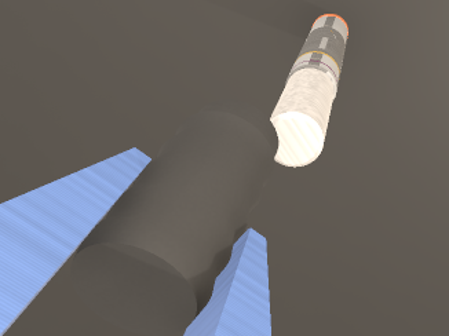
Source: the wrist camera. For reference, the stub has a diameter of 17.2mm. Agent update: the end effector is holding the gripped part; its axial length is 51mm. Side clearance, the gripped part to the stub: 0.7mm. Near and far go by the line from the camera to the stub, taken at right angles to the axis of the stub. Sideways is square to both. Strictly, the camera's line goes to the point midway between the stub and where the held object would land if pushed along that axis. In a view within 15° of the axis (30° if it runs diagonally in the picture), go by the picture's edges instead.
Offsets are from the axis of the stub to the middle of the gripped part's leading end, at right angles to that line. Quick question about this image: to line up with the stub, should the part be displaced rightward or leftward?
It should be displaced rightward.
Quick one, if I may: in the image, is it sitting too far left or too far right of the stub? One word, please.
left
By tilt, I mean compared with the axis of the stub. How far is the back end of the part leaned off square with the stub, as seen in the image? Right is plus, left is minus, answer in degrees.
-3°
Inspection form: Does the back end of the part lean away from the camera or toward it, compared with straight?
The back end leans 13° away from the camera.
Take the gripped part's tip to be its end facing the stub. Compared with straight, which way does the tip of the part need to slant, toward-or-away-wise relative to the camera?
Away from the camera
